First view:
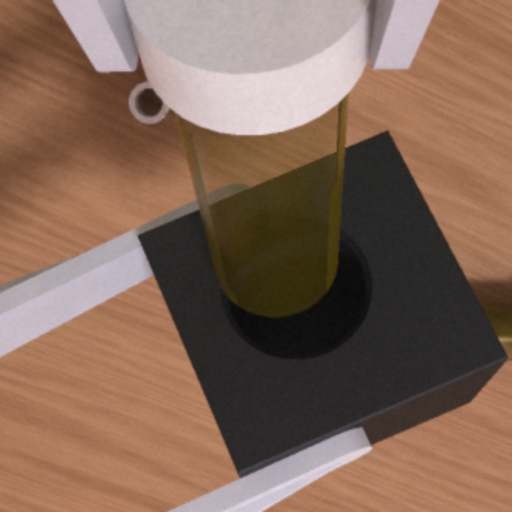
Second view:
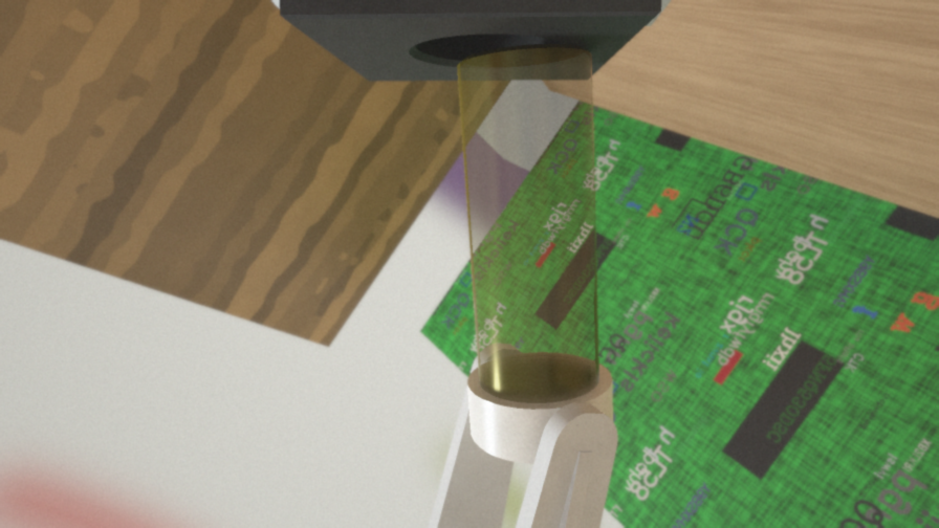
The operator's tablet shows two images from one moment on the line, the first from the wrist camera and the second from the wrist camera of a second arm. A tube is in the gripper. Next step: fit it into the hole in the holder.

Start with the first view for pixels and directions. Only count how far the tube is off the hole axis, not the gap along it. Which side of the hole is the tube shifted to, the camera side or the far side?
The far side, 5.8 mm.

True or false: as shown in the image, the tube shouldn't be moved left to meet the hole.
True

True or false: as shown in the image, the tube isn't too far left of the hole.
False

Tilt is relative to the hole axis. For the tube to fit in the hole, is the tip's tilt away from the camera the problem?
No
